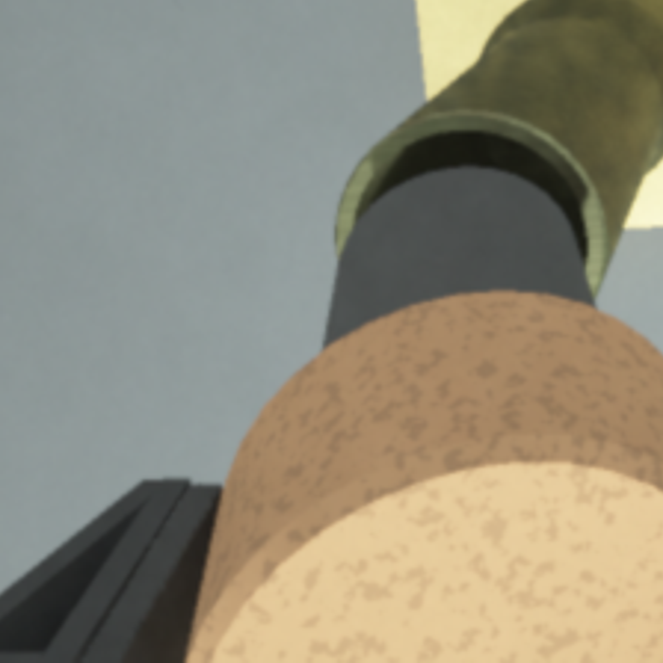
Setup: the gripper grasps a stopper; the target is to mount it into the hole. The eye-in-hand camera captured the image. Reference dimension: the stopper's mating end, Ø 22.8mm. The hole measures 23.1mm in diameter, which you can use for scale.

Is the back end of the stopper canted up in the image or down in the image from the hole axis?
down

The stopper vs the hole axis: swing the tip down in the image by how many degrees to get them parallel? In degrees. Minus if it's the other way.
8

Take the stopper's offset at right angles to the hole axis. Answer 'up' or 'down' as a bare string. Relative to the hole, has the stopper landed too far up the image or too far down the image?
down

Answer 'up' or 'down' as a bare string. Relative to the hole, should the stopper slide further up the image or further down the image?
up

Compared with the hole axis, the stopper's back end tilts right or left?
right

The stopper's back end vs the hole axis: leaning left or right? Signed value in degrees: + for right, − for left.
18

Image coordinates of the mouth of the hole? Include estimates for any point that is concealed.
(470, 244)

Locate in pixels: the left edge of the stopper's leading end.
(336, 294)

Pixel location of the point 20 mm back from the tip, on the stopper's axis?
(469, 407)

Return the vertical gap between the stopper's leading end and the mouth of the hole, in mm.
5.8

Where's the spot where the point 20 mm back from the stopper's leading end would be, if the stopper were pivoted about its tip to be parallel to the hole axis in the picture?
(383, 382)

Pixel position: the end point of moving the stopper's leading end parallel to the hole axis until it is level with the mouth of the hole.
(477, 250)

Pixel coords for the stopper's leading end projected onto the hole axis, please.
(452, 268)

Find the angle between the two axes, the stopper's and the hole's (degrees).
19
